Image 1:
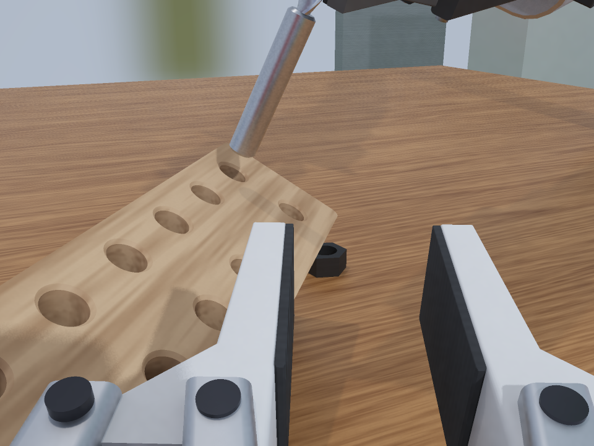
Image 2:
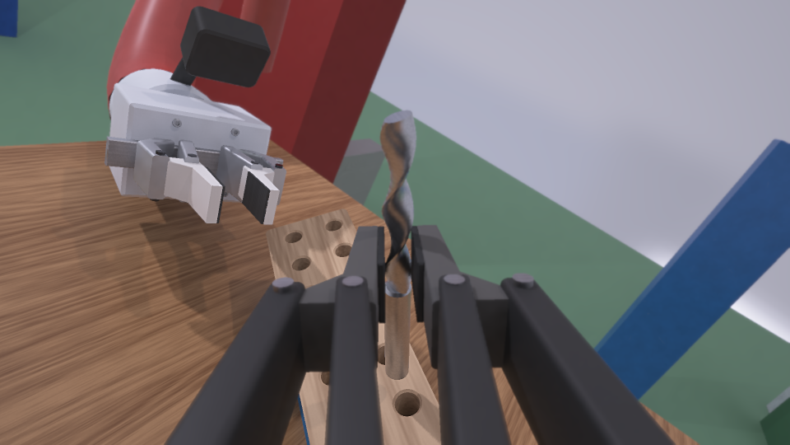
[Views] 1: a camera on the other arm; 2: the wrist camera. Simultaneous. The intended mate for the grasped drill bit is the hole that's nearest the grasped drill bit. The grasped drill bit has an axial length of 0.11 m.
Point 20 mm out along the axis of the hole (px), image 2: [403, 375]
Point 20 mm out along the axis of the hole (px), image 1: [259, 125]
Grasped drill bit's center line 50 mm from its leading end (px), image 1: [304, 9]
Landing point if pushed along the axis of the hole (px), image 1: [226, 178]

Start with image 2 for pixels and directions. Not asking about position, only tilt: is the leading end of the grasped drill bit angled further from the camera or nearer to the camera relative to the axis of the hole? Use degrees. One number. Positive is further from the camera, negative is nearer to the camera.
0.0
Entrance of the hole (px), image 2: [407, 402]
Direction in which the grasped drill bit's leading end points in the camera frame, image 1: [-0.42, 0.82, 0.40]
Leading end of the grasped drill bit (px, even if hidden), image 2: [396, 370]

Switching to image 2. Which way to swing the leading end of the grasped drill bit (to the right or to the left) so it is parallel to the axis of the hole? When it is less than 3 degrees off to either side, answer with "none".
Right

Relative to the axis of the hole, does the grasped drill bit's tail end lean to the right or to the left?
Right
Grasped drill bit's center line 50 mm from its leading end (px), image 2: [397, 283]

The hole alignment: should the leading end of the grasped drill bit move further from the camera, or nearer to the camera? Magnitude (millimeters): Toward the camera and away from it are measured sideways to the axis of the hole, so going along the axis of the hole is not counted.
Nearer, 7.9 mm

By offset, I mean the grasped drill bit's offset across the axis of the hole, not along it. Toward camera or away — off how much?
7.9 mm away from the camera.
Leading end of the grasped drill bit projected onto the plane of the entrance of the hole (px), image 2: [399, 386]
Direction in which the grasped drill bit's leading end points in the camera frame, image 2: [0.00, 0.78, 0.62]
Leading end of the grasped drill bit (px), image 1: [241, 152]
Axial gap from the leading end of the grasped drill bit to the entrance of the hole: 11.3 mm
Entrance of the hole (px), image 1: [233, 171]

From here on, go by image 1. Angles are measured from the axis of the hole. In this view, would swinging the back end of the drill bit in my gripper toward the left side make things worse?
Yes
